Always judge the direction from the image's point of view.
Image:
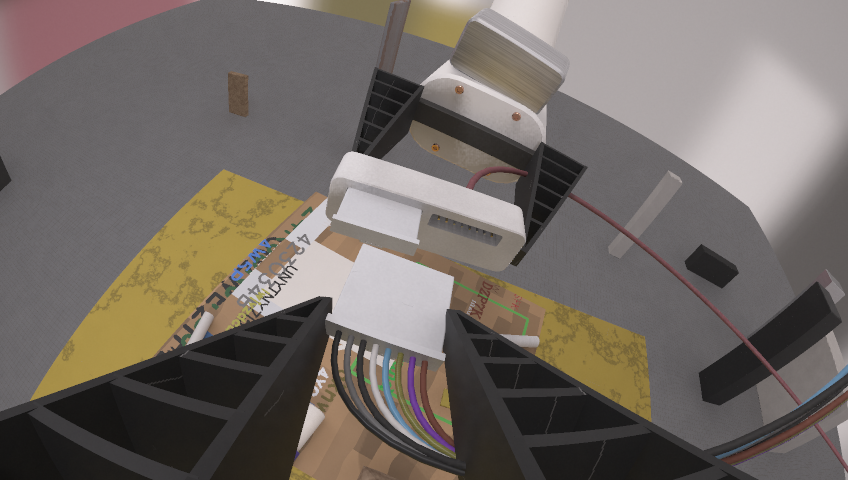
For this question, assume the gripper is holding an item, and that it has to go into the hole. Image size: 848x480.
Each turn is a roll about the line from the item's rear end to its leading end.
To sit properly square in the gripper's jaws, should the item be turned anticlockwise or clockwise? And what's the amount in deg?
anticlockwise, 11°
